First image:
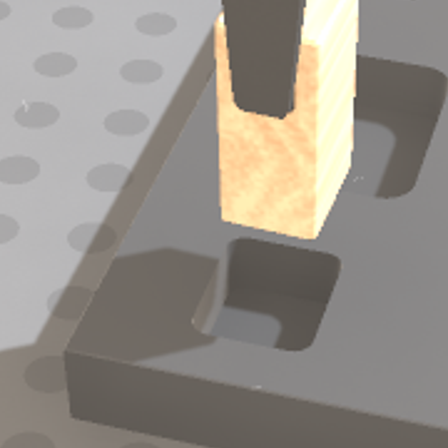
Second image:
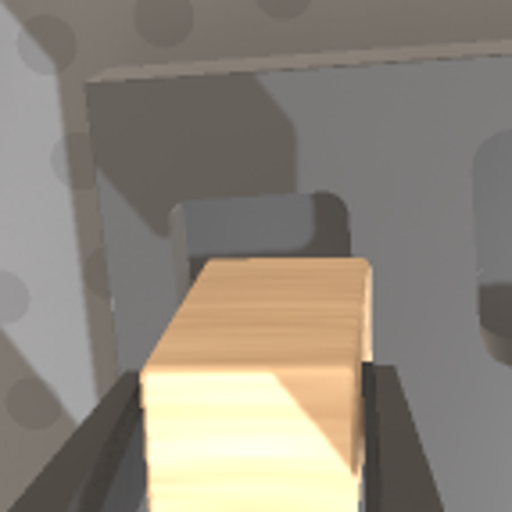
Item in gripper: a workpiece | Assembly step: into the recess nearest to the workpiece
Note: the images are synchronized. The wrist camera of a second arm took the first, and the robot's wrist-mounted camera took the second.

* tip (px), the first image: (287, 192)
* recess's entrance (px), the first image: (268, 292)
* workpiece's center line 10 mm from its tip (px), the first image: (287, 142)
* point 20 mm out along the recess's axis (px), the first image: (269, 198)
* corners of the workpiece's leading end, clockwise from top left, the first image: (263, 147), (348, 165), (312, 240), (223, 220)
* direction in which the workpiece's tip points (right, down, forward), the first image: [-0.02, 0.65, 0.76]
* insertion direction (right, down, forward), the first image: [-0.03, 0.67, 0.74]
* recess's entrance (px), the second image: (262, 265)
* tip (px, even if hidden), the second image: (289, 316)
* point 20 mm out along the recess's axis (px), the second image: (246, 313)
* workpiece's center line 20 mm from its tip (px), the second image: (270, 377)
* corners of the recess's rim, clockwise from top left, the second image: (166, 201), (346, 190), (357, 329), (181, 338)
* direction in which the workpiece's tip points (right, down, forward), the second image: [0.07, -0.20, 0.98]
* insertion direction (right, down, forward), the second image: [0.04, -0.20, 0.98]
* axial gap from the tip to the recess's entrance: 17.7 mm
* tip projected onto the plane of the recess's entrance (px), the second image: (299, 274)
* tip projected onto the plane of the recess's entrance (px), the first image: (285, 275)
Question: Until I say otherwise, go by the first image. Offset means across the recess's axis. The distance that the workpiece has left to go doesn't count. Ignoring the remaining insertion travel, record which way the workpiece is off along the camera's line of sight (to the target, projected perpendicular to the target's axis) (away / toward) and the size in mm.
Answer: Away, 4.6 mm
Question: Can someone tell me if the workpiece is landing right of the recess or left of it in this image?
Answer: It's landing right of it.
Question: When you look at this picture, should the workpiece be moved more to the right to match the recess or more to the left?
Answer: left
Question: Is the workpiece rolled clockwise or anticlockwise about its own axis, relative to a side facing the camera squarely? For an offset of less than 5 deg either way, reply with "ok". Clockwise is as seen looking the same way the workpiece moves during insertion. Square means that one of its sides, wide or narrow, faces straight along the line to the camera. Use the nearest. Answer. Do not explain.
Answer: clockwise
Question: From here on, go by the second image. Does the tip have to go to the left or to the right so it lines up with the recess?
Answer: left
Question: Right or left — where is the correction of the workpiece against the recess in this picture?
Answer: Left
